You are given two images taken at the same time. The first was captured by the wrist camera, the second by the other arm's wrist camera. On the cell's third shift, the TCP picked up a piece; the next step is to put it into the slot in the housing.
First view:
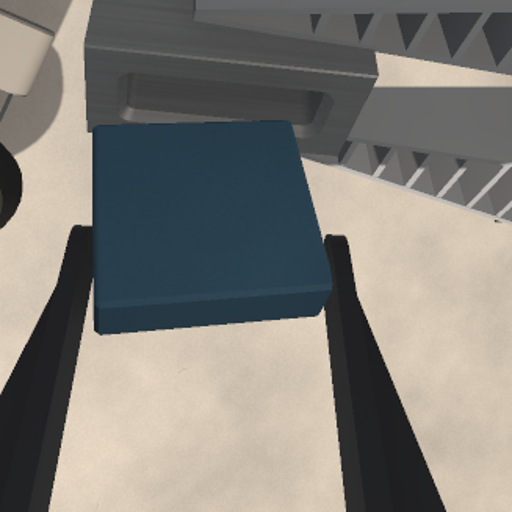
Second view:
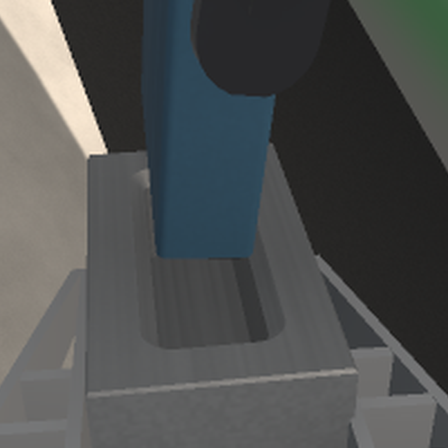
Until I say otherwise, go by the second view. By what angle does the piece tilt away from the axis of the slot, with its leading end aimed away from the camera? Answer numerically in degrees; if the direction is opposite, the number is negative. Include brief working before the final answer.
Leading end at (190, 166)
10 mm back along its center line: (195, 103)
If it were straight, that would be at (188, 98)
The difference has a component of 4.6 px toward the camera
At about 3.12 px/mm, that's 4.6 / 3.12 = 1.5 mm
Its rear end leans asin(1.5 / 10) = 9° that way, so its leading end points away from the camera
=> 9
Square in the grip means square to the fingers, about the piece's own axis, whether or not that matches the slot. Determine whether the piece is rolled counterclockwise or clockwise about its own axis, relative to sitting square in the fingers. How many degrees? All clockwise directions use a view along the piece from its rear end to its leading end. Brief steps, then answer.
Across its leading end, its midline runs from (153, 166) to (228, 166)
Square in the fingers, that would run from (153, 168) to (227, 164)
So it's rolled about 6° clockwise
=> clockwise, 6°
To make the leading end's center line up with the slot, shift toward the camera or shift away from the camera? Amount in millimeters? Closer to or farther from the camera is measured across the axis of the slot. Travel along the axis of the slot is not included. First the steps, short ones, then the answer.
The second view: leading end at (190, 166), slot at (198, 242)
The first view: leading end at (191, 138), slot at (223, 107)
Let g be the gap along the axis, d the offset away from the second view's camera, and s the offset to the right in the second view
s ≈ -0.6 mm
In the second view it looks 10.4 mm out along the axis: 0.84 g + 0.54 d = 10.4
In the first view it looks -6.2 mm across the axis (right is positive): -0.98 d + 0.19 s = -6.2
Solving: g = 8.4 mm, d = 6.2 mm
=> toward, 6.2 mm
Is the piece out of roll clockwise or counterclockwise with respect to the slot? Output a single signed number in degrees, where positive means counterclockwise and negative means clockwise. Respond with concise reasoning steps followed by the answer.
Across its leading end, its midline runs from (153, 166) to (228, 166)
Matched to the slot, that would run from (153, 166) to (228, 166)
So it's rolled about 0°
=> 0
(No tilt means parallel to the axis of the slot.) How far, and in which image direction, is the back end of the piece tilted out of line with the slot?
5° to the right
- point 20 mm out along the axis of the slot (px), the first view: (221, 191)
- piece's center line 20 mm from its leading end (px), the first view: (203, 226)
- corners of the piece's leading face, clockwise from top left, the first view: (96, 125), (287, 119), (277, 150), (96, 156)
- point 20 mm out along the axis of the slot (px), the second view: (193, 106)
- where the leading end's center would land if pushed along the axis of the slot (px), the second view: (193, 218)
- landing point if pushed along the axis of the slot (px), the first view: (194, 104)
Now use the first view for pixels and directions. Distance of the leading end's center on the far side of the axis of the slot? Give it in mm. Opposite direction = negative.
-0.4
